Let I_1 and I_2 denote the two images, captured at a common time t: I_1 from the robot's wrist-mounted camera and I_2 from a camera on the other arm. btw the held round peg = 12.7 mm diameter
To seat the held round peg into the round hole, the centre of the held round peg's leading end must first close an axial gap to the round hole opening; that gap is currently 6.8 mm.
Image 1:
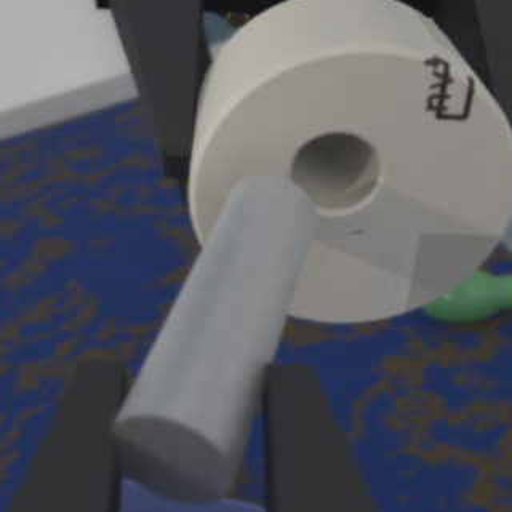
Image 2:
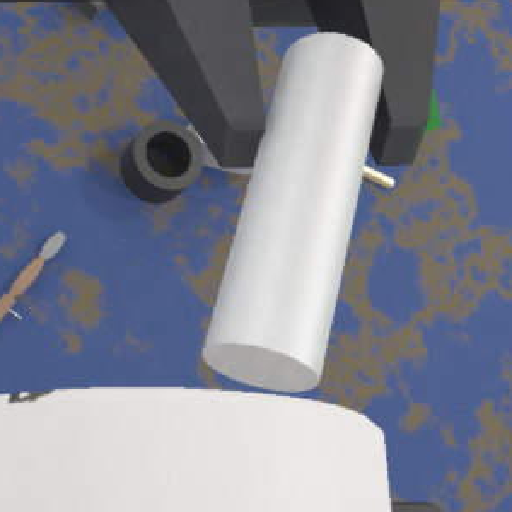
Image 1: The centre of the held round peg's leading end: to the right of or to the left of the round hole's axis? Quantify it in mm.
Left, 9.8 mm

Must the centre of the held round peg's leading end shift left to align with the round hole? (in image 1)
No

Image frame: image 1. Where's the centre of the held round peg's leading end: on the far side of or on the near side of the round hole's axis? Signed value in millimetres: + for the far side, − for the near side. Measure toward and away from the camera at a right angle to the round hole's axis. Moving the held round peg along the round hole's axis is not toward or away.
0.4

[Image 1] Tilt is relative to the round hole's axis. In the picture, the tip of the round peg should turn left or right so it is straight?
left

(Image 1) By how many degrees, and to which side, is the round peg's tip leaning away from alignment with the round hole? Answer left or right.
16 degrees, right

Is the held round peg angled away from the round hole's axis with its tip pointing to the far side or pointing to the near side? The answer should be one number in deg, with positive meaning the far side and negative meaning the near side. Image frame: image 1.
-1

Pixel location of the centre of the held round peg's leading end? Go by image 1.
[271, 212]

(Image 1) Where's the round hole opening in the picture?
[335, 175]

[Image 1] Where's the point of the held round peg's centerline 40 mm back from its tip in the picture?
[175, 448]

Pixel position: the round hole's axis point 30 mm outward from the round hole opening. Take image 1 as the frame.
[368, 310]

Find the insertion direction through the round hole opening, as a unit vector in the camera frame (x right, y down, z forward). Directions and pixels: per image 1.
[0.04, -0.48, 0.88]

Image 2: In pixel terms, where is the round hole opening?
[172, 427]

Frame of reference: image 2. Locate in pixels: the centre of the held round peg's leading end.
[259, 368]

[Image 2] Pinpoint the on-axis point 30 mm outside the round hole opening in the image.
[171, 162]

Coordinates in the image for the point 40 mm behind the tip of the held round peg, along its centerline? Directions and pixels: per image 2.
[330, 78]

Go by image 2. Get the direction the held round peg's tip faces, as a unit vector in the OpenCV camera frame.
[-0.27, 0.88, -0.39]

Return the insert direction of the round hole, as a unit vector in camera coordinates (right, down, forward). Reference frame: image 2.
[0.00, 0.94, -0.33]

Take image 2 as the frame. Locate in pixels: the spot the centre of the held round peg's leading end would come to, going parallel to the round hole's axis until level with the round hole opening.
[262, 432]

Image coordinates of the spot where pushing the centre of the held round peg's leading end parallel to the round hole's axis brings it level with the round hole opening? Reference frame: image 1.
[269, 187]

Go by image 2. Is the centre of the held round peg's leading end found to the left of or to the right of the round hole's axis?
Right

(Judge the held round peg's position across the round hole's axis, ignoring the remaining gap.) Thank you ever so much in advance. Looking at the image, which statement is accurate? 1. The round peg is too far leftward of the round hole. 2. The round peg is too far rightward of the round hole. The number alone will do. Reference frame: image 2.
2
